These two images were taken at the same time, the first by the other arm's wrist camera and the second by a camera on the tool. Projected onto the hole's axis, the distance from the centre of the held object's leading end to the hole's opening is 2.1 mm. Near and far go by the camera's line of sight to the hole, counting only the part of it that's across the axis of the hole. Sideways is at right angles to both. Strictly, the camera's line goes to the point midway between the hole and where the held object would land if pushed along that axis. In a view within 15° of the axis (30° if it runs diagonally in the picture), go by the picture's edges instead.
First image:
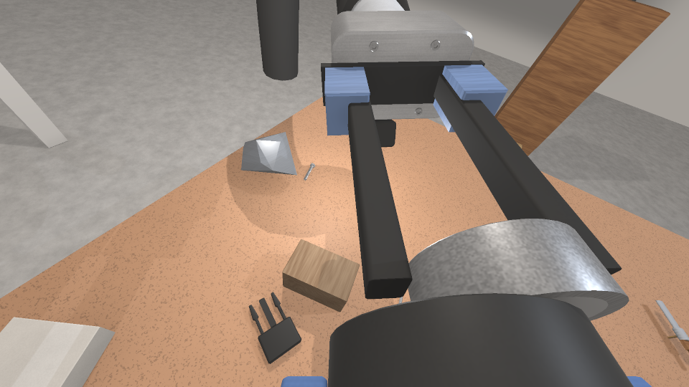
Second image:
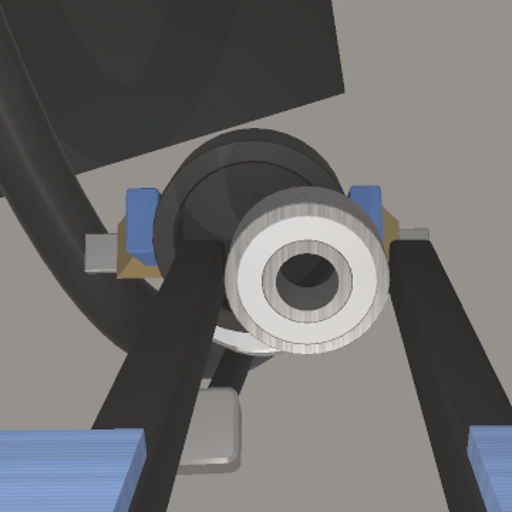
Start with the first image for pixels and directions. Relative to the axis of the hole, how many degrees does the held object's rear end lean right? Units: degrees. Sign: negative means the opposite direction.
-1
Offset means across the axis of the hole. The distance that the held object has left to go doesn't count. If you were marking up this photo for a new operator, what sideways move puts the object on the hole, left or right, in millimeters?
Left, 15.4 mm
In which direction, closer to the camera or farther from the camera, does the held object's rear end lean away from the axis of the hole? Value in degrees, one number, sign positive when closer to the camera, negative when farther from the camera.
4
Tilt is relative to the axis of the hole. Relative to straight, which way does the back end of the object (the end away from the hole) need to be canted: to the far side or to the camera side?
Far side
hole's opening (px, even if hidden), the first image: (444, 339)
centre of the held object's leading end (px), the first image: (510, 323)
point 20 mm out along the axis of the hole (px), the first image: (425, 265)
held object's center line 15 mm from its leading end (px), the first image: (483, 264)
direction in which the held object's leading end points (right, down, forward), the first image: [0.05, 0.75, -0.66]
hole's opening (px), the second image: (255, 241)
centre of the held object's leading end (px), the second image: (307, 260)
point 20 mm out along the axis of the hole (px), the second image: (253, 264)
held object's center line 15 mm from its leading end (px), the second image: (307, 282)
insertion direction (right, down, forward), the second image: [-0.07, -0.34, 0.94]
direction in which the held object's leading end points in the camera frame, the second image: [-0.02, -0.39, 0.92]
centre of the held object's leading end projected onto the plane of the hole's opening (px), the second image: (306, 258)
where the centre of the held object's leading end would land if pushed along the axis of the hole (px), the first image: (514, 333)
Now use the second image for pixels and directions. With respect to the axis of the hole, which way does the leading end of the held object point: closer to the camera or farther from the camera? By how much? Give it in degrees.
closer, 3°
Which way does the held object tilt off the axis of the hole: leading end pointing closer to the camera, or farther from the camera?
closer
